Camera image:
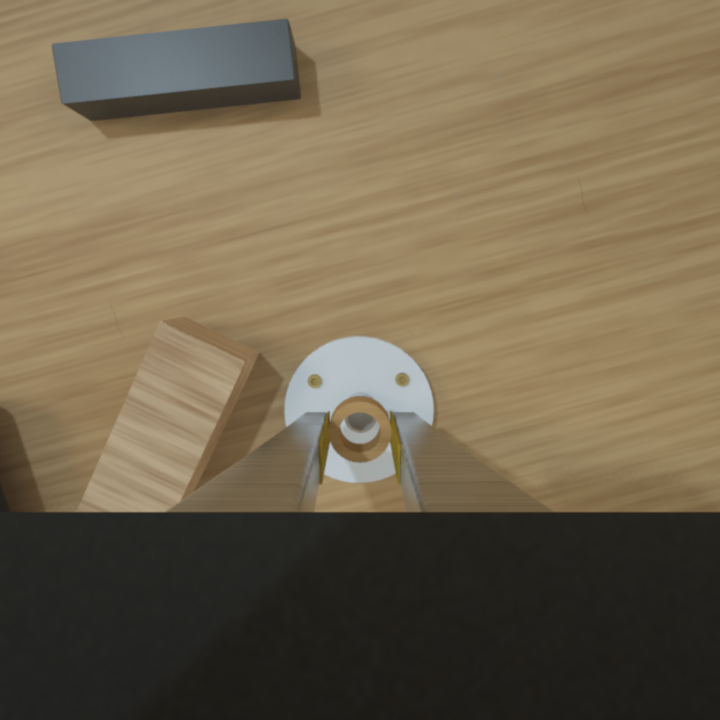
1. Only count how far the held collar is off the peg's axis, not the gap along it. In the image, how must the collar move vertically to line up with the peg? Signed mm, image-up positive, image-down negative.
+0.6 mm
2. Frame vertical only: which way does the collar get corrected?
Toward the top
